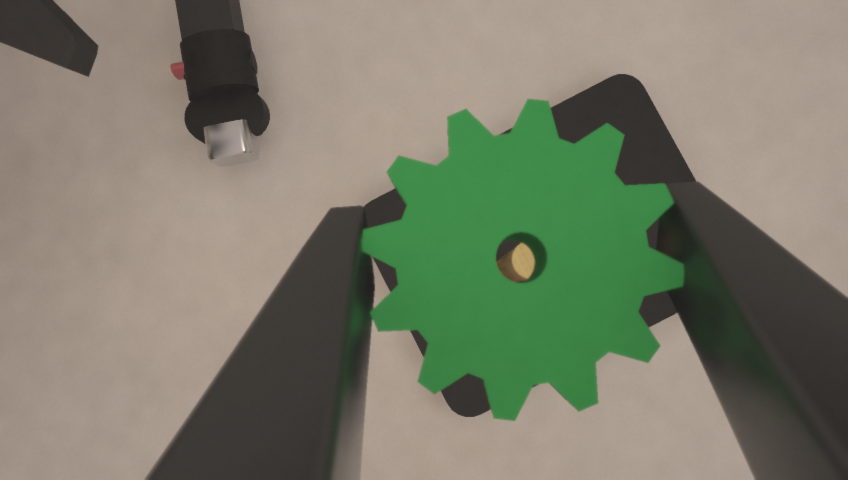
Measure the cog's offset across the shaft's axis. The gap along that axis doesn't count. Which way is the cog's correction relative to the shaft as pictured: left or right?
Right
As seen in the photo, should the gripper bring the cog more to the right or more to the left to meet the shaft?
It should bring it more to the right.
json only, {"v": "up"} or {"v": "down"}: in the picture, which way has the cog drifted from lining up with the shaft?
{"v": "down"}
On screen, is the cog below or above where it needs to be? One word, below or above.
below
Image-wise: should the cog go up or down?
Up
